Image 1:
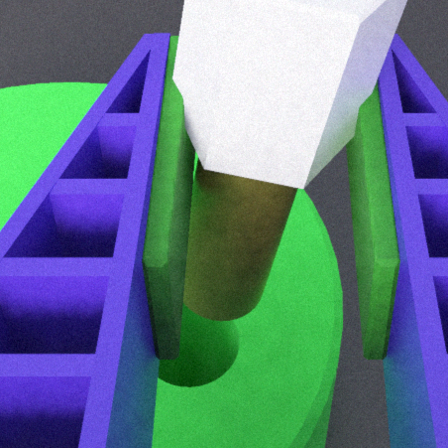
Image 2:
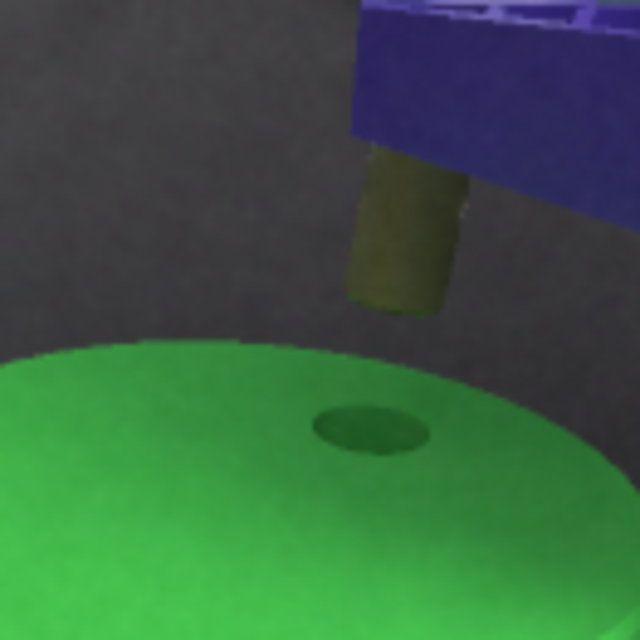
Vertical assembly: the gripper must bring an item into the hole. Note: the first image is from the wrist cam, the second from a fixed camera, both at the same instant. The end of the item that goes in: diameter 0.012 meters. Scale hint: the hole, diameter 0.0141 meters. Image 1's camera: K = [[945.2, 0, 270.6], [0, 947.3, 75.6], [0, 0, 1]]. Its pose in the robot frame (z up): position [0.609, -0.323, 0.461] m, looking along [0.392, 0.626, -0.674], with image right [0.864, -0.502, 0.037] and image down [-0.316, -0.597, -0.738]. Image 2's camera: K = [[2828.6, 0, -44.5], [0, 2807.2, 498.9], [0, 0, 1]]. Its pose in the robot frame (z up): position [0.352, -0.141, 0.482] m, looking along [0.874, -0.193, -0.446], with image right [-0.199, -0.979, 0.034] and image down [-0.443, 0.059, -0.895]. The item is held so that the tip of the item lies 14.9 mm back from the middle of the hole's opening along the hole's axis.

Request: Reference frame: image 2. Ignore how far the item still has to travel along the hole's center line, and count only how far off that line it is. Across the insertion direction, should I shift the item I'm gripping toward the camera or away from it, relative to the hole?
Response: I should shift it toward the camera.
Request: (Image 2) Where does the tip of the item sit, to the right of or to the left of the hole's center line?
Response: Right
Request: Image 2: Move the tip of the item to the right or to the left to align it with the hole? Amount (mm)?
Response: Left, 0.8 mm
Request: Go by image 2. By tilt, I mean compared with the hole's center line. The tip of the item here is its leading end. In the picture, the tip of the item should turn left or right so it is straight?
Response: right
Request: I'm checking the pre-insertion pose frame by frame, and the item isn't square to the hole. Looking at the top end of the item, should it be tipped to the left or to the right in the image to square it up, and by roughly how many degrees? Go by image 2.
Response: To the left, about 5.2°
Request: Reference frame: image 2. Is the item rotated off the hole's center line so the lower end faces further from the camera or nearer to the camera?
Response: Nearer
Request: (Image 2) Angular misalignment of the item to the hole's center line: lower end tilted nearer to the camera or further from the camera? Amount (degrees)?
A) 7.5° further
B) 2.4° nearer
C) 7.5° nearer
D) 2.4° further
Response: C
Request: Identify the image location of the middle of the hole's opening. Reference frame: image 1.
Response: (190, 342)
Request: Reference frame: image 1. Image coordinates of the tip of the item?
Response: (219, 282)
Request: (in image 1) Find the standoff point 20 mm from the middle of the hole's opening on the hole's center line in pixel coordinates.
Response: (187, 257)
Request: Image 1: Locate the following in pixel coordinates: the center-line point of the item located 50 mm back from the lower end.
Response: (292, 8)
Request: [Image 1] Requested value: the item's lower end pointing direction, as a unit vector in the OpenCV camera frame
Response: [-0.18, 0.68, 0.71]
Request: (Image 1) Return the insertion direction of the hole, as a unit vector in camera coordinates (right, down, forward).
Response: [-0.04, 0.74, 0.67]
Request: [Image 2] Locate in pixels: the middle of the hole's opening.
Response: (371, 429)
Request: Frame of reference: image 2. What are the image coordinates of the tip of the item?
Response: (392, 302)
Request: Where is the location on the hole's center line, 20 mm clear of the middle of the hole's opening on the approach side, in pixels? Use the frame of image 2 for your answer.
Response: (388, 274)
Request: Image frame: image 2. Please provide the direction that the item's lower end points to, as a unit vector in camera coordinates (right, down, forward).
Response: [-0.15, 0.93, 0.34]
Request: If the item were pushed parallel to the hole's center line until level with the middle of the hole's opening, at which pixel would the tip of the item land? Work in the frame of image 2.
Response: (379, 416)
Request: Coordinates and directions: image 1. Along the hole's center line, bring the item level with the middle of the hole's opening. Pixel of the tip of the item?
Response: (219, 343)
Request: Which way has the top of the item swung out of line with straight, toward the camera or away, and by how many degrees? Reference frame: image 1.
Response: Toward the camera, 4.7°
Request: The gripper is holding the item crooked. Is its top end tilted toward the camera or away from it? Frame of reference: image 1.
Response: toward
